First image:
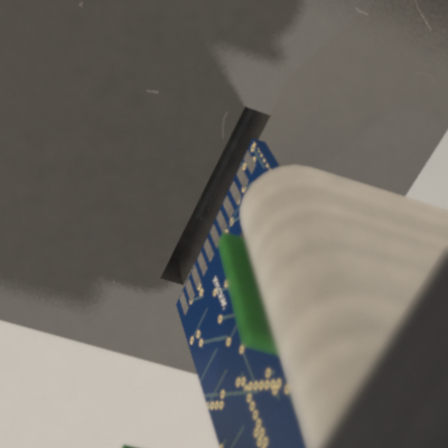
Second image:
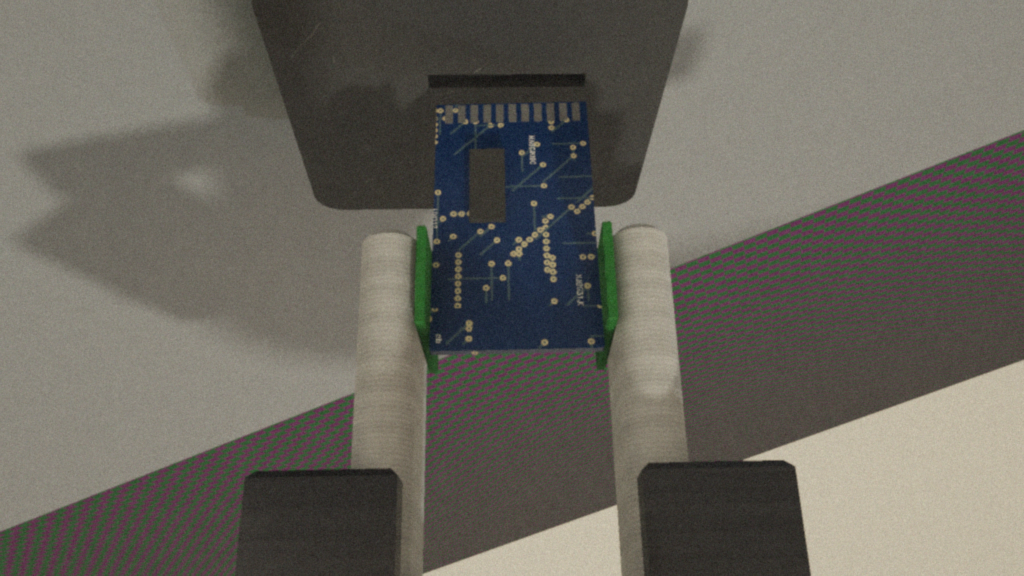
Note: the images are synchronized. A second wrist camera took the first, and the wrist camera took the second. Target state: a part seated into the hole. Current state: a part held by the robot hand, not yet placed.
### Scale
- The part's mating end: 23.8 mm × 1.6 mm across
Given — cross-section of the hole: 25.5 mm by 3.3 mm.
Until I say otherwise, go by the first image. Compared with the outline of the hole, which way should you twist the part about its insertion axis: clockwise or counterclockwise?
Twist it clockwise.

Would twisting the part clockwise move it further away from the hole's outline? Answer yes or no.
No

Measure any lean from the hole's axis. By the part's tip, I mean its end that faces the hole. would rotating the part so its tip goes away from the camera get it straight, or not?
yes

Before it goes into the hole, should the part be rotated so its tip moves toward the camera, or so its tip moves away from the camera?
It should be rotated so its tip moves away from the camera.

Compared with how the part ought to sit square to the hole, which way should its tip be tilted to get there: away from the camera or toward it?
Away from the camera

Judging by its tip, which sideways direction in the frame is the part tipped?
Left

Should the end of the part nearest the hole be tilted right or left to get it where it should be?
right

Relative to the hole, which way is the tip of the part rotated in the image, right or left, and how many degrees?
Left, 3.9 degrees
